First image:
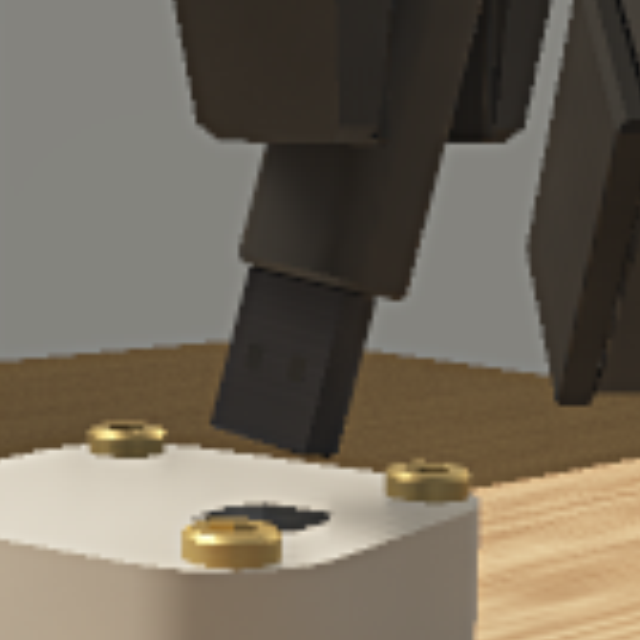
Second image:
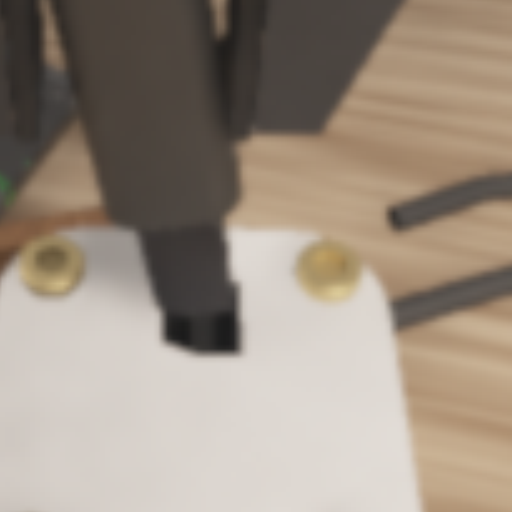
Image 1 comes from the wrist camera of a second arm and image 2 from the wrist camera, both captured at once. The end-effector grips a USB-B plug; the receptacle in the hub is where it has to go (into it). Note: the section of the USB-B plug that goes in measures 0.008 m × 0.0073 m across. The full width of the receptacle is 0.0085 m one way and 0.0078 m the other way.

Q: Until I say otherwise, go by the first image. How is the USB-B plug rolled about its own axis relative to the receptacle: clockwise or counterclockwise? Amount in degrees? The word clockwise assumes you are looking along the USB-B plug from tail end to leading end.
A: 1.1° counterclockwise

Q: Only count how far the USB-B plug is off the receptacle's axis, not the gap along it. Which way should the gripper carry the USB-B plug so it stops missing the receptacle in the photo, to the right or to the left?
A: It should carry it to the left.

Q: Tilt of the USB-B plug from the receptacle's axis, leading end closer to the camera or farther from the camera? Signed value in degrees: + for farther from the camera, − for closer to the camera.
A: -4.4

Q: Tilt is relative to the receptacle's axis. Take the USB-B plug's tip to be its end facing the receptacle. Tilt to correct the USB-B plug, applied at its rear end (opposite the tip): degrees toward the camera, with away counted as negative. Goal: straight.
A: 4.4°

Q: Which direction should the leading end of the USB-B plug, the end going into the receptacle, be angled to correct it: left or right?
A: right

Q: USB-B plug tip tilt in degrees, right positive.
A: -12.8

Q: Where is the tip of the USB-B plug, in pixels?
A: x=280, y=443

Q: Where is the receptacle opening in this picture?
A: x=269, y=516

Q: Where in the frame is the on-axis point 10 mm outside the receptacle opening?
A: x=273, y=378

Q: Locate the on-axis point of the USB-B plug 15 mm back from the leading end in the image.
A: x=331, y=242

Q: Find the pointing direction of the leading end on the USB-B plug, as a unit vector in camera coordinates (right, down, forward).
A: [-0.24, 0.97, 0.02]

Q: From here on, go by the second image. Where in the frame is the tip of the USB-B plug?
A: x=194, y=283

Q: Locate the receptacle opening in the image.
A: x=201, y=317

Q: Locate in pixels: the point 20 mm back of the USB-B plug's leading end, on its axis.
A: x=158, y=119

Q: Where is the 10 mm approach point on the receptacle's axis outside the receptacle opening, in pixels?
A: x=206, y=255

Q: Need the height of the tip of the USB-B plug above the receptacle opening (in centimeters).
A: 0.5

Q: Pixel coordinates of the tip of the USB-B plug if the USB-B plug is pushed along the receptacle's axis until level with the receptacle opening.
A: x=192, y=314

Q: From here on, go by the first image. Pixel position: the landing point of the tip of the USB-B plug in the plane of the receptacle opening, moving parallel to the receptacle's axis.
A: x=279, y=514

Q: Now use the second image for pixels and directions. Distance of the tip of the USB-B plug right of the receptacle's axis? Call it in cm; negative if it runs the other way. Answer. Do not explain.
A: -0.1

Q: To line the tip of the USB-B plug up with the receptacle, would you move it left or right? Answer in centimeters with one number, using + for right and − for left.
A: 0.1
